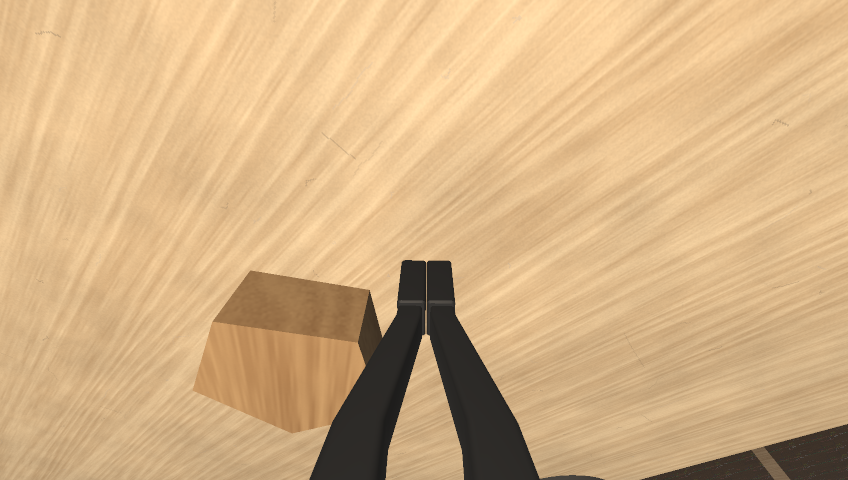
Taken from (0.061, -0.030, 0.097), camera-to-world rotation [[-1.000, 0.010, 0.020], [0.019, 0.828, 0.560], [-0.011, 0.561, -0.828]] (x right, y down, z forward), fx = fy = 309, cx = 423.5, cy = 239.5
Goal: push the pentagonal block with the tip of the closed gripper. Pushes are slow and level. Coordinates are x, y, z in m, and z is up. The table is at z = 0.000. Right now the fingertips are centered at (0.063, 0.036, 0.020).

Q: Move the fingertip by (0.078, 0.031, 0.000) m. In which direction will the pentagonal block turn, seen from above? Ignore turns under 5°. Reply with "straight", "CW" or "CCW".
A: CCW
